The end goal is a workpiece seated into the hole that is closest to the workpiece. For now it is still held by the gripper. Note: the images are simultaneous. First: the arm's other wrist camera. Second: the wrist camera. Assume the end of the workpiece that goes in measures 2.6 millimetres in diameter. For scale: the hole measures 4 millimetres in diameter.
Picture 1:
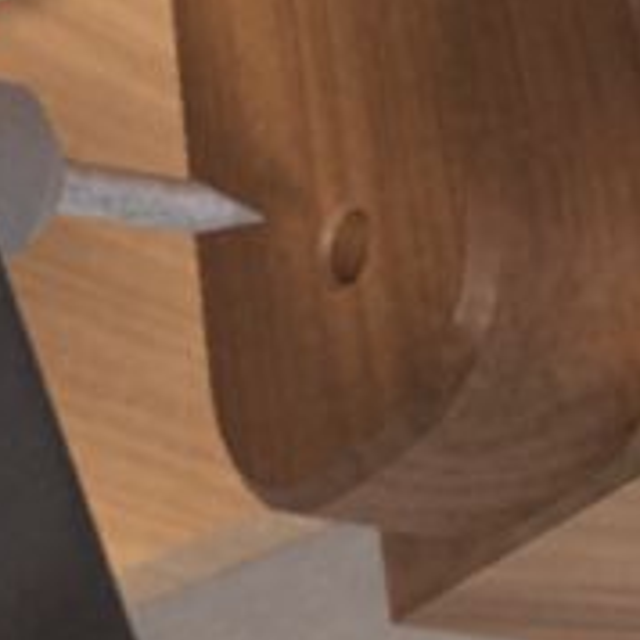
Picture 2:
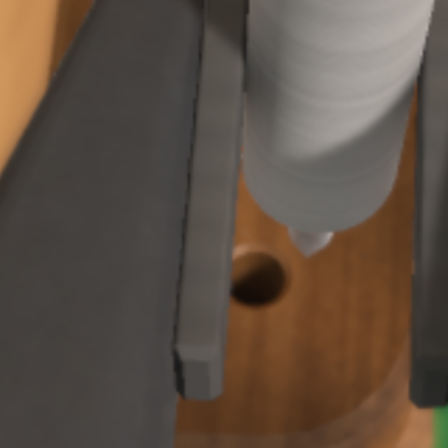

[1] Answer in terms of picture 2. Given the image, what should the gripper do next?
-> Tilt the workpiece's tail end 4° away from the viewer, pivoting on its tip. Shift the workpiece 3 mm to the left and 2 mm away from the viewer. Then guide it straight in.
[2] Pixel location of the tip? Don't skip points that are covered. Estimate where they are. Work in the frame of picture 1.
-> x=260, y=217
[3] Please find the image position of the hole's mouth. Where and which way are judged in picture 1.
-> x=343, y=245
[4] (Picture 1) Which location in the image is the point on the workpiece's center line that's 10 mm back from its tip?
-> x=86, y=188
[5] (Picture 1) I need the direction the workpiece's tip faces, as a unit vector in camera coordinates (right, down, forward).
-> [0.89, 0.15, 0.44]
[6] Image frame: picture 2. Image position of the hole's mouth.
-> x=255, y=276
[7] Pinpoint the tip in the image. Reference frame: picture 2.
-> x=307, y=254
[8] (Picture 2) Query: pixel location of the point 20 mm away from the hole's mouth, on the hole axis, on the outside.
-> x=253, y=129
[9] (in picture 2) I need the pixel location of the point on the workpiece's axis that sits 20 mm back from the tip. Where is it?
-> x=325, y=119
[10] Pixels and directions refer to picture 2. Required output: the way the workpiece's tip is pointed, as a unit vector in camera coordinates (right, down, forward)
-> [-0.13, 0.44, 0.89]
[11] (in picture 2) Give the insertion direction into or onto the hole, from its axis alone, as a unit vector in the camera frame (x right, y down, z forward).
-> [-0.10, 0.51, 0.86]
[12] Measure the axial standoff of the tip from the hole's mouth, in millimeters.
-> 7
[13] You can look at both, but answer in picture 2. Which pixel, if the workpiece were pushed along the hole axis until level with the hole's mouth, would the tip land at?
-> x=305, y=302
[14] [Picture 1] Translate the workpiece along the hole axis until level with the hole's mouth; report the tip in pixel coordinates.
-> x=384, y=244
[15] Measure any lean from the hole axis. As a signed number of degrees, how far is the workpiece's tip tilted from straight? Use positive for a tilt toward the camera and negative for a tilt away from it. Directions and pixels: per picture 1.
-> -4°
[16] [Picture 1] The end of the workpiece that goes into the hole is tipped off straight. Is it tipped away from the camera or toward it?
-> away
